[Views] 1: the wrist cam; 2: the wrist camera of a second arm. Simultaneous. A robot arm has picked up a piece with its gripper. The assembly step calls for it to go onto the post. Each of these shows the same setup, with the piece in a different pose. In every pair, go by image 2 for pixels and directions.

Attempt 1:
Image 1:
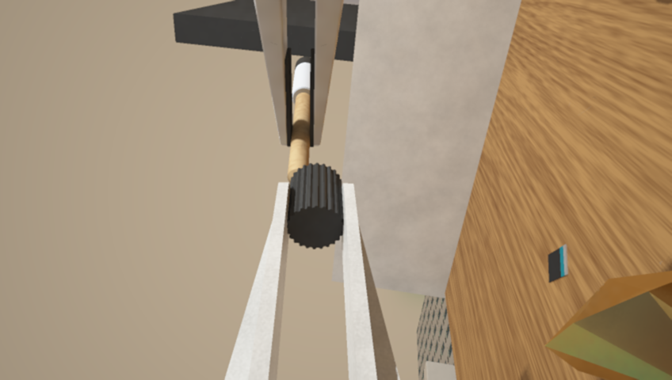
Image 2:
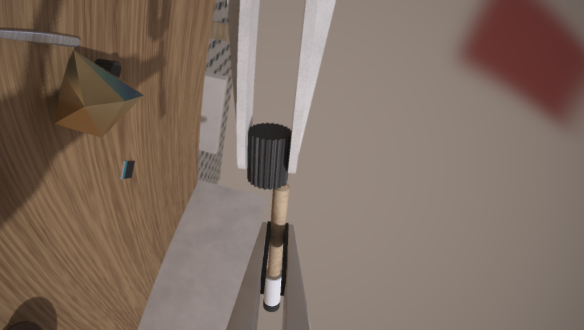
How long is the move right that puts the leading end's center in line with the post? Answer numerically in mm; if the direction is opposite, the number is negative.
+6.8
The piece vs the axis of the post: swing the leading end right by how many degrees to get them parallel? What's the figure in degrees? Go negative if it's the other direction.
0
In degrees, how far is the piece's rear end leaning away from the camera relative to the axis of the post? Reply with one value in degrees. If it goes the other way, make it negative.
0
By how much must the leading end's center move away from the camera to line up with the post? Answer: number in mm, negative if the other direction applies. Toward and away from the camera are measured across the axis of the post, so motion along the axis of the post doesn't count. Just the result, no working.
0.0

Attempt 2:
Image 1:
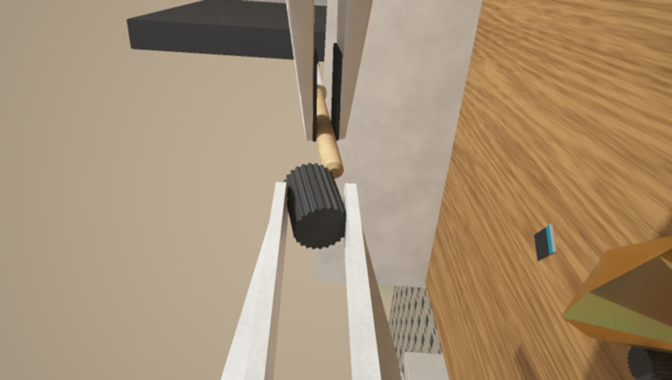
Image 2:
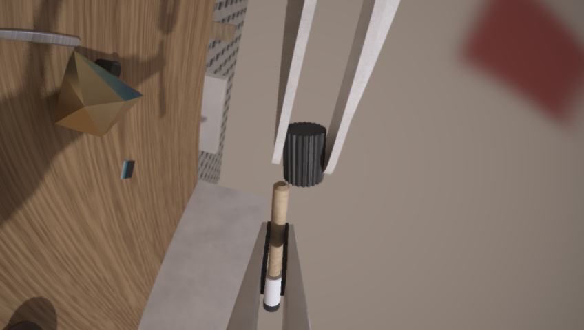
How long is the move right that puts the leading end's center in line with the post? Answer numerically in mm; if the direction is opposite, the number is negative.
-9.9
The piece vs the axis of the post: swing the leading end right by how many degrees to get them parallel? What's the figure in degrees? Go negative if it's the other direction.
-5
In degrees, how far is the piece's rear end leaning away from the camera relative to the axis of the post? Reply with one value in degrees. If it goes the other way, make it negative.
+2
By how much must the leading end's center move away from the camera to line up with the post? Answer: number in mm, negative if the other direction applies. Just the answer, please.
-1.7

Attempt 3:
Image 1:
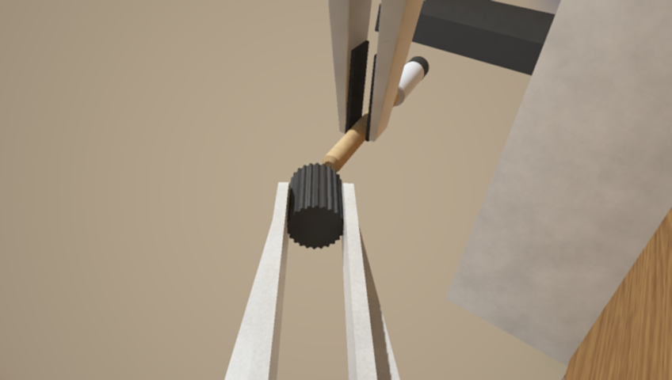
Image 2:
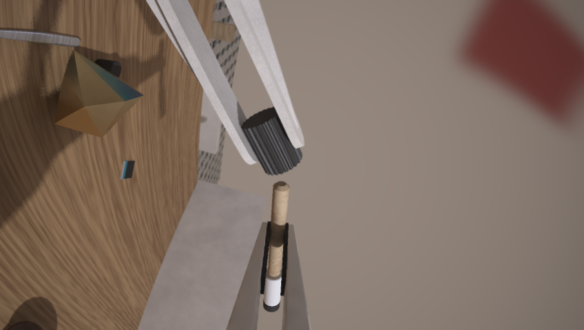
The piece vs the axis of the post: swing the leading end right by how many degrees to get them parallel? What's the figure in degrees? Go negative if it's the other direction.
-28
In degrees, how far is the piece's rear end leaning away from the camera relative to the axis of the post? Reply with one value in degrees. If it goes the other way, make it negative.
-1
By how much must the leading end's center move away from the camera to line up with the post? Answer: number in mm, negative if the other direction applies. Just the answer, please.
-1.3

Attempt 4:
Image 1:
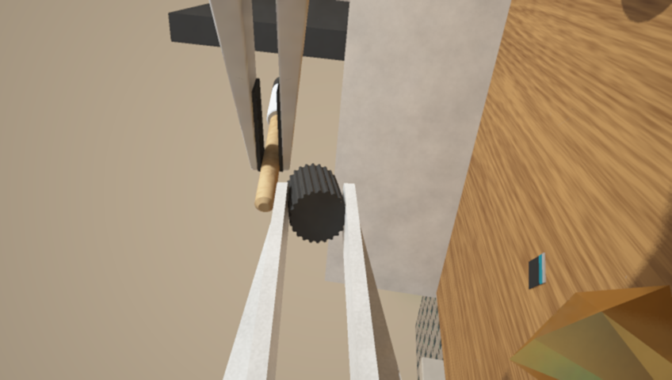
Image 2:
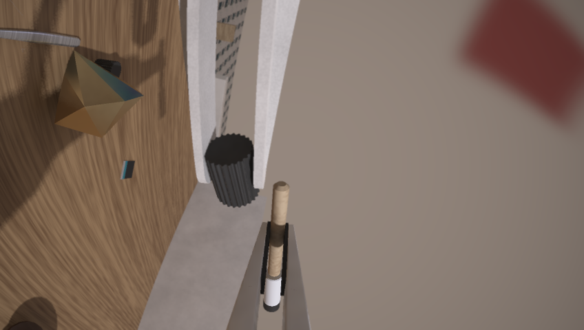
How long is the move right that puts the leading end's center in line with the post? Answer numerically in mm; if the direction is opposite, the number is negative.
+19.5
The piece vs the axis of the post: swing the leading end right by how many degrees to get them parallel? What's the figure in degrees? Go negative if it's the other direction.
-7
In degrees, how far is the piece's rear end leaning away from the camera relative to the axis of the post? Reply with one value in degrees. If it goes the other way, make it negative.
-13
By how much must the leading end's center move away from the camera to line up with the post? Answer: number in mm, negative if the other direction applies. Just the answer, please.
+10.4

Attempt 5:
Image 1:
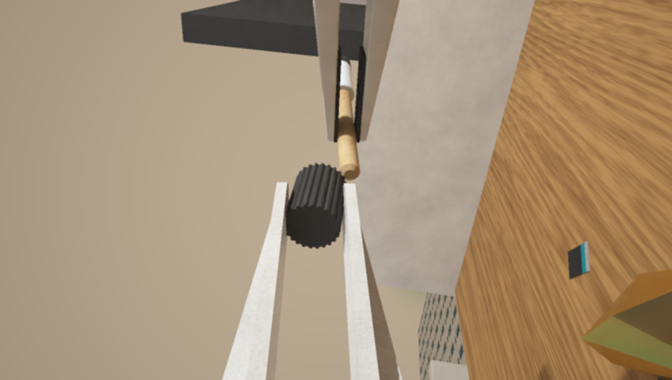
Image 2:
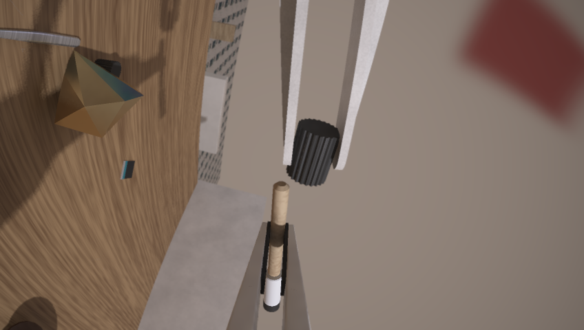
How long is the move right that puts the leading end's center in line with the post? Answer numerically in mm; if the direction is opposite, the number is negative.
-10.8
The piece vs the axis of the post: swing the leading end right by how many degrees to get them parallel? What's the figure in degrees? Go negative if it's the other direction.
+8
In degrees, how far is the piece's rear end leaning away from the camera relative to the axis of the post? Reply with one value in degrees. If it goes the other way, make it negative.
0

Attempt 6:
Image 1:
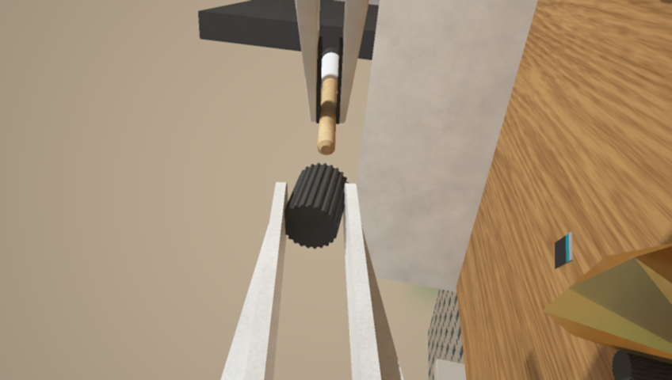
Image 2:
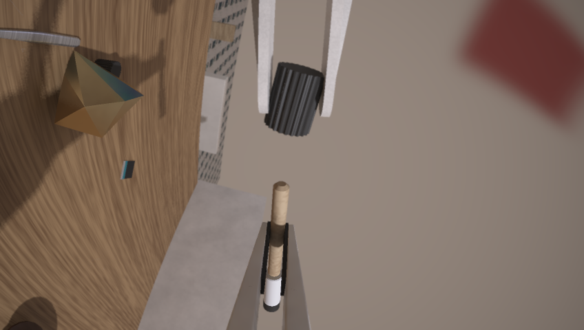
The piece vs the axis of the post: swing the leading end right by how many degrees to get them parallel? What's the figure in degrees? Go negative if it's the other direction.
+9
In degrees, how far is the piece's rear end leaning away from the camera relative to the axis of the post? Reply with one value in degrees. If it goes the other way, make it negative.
0
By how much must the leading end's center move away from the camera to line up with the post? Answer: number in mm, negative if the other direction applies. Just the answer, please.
+4.5
